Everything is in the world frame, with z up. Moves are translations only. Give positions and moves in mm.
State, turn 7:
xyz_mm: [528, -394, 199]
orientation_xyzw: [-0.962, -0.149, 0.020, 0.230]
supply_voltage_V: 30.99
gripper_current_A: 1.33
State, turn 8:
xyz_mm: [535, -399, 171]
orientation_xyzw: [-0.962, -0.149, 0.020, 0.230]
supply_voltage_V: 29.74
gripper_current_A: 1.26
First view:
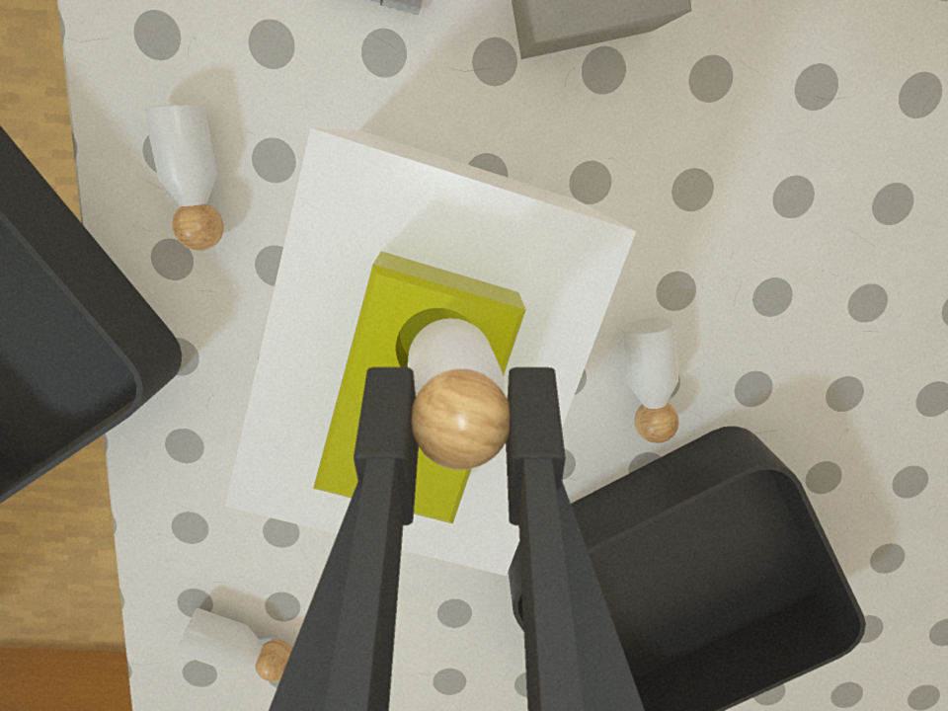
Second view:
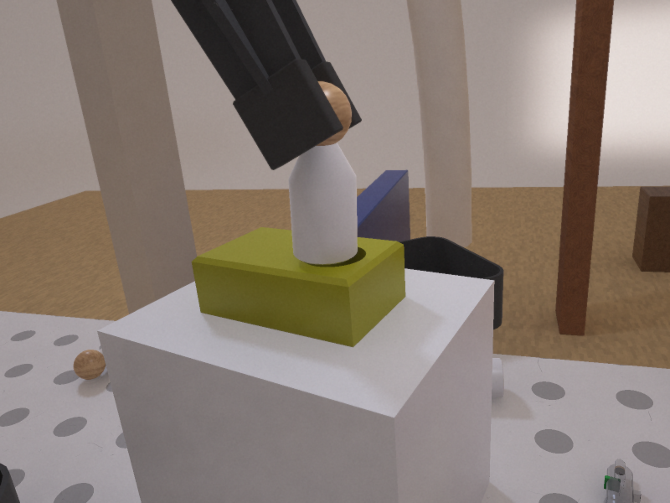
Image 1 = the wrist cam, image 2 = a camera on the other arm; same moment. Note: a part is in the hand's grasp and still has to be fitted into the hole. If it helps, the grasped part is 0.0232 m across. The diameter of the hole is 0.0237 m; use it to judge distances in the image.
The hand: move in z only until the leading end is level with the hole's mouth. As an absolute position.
[535, -399, 168]
